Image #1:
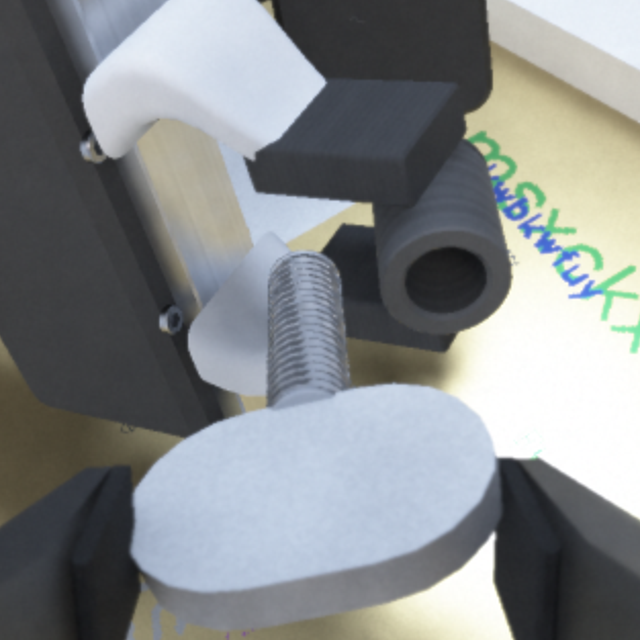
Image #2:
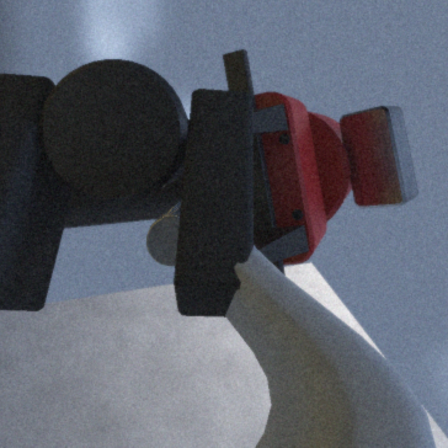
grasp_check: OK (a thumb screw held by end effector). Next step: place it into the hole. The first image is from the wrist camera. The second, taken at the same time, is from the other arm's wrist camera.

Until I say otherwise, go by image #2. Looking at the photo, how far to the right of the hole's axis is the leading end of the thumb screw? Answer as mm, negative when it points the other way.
5
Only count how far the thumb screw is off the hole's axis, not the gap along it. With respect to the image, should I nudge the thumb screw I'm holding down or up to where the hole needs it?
up
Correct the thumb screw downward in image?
No
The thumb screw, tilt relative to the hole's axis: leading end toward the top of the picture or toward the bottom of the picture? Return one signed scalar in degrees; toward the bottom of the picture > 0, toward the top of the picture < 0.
2
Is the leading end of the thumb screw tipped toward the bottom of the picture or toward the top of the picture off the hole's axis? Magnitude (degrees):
Down, 2 degrees
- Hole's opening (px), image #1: (446, 284)
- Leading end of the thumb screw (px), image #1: (304, 280)
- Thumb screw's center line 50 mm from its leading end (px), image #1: (314, 539)
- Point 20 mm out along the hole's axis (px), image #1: (462, 382)
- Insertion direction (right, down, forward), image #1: [-0.02, -0.71, 0.70]
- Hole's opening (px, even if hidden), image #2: (145, 141)
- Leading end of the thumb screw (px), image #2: (171, 241)
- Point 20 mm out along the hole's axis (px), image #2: (158, 145)
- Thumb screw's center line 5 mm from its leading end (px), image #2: (175, 236)
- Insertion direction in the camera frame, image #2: [0.08, -0.02, -1.00]
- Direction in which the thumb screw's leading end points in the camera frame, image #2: [-0.01, 0.00, -1.00]
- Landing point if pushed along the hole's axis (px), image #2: (171, 242)
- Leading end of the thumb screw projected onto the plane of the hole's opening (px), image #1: (304, 277)
